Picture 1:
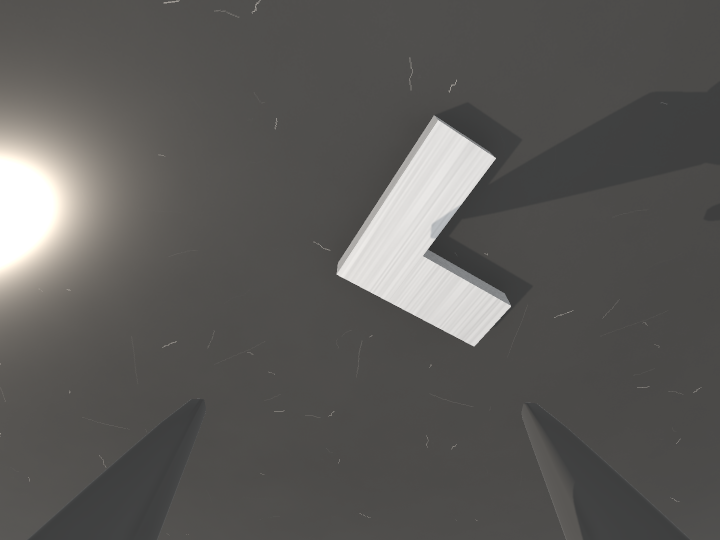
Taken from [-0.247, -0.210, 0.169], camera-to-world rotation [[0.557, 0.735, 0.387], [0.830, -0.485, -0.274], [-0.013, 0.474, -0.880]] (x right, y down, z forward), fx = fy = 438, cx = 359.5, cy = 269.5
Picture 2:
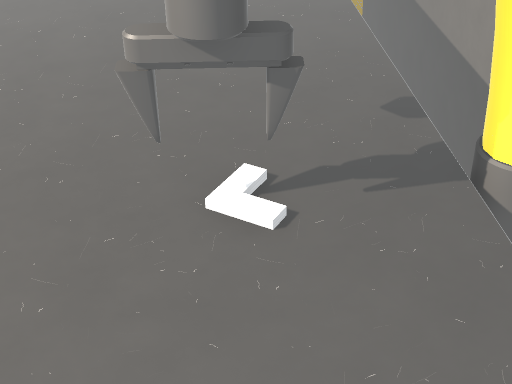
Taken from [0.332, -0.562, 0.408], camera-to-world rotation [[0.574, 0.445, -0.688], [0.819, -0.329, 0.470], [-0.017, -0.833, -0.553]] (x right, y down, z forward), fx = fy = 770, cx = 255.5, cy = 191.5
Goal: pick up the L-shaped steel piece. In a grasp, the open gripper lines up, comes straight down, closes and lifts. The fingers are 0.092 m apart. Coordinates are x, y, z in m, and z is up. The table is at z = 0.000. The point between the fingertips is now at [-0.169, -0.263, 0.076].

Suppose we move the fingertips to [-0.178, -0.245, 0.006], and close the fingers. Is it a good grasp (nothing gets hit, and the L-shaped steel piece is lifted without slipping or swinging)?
Yes

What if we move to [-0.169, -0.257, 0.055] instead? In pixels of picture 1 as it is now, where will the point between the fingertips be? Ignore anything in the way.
[379, 350]

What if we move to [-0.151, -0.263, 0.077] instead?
[394, 443]
